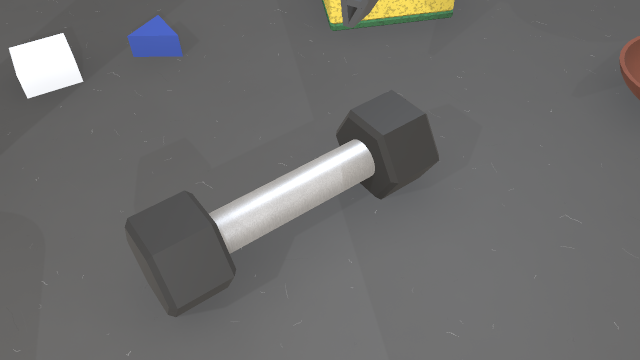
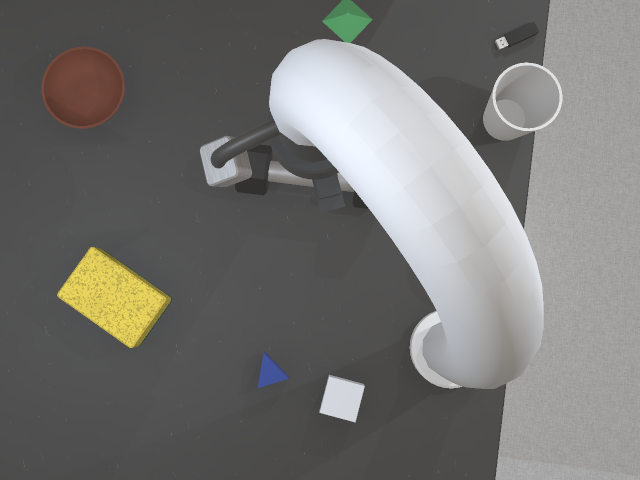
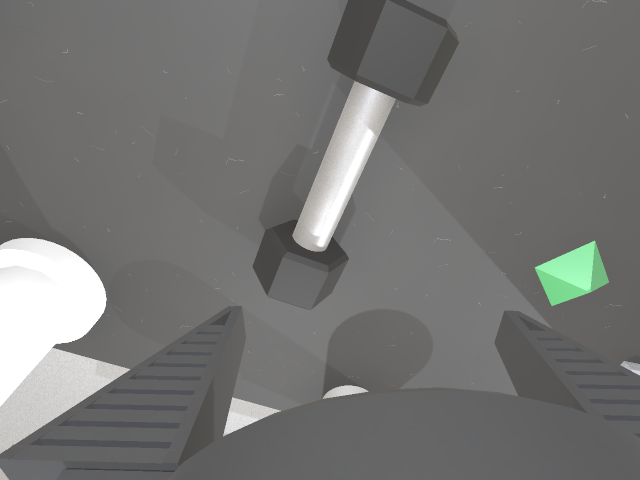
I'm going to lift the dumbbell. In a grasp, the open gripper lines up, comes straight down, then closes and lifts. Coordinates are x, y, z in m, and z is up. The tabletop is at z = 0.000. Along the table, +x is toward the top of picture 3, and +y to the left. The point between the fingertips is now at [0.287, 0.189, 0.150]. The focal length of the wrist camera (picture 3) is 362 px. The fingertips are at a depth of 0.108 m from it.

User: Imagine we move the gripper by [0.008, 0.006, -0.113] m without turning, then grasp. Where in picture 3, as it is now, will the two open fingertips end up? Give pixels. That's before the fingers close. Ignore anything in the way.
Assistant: [273, 175] and [409, 177]

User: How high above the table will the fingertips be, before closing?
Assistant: 0.037 m

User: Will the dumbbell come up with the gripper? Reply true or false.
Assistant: false

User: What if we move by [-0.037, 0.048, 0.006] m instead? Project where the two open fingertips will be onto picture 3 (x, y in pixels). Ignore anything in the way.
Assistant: [109, 417] and [334, 422]

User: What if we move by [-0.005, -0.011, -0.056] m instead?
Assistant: [296, 244] and [469, 247]
